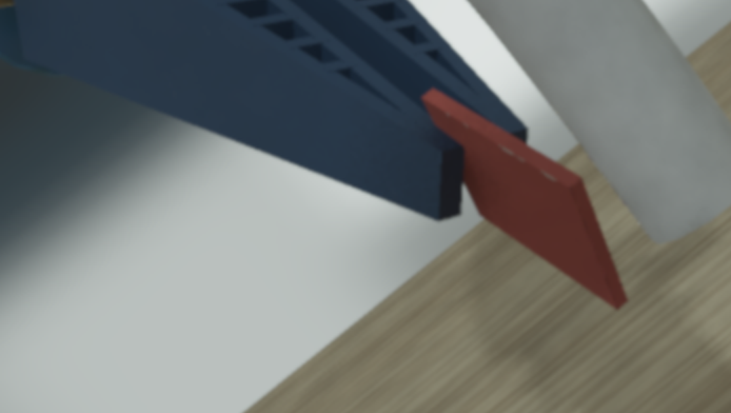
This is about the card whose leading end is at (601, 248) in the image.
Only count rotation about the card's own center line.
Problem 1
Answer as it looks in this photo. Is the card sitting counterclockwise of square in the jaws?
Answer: Yes

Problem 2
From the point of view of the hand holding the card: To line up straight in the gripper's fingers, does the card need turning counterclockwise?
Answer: Yes

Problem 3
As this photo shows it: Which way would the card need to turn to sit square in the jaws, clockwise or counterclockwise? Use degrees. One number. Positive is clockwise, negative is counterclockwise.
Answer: 27
